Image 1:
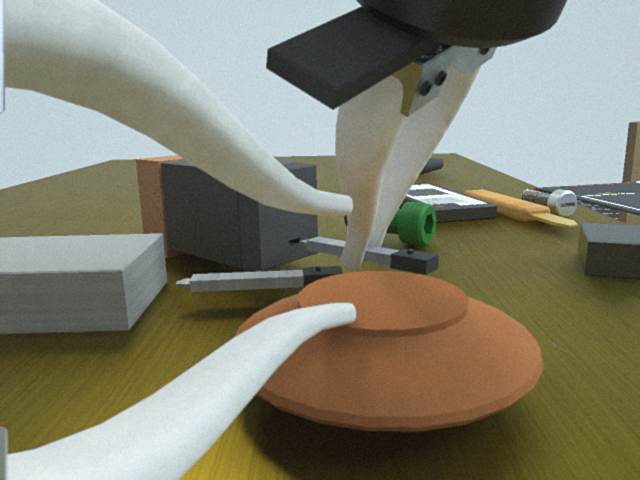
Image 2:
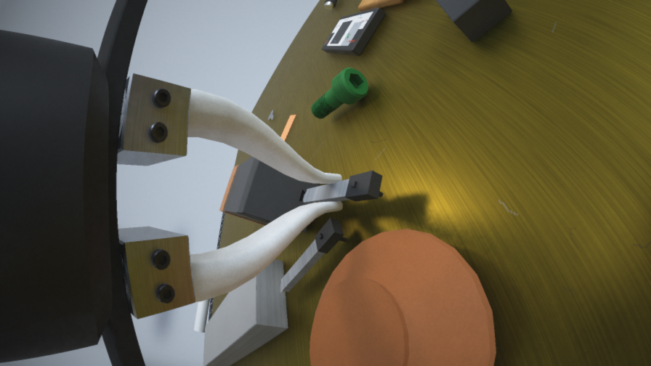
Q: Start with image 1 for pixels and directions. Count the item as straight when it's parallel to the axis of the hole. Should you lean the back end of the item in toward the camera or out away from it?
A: toward

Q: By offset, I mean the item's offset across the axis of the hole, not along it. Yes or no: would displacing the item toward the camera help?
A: No

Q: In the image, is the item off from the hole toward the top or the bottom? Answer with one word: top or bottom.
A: top
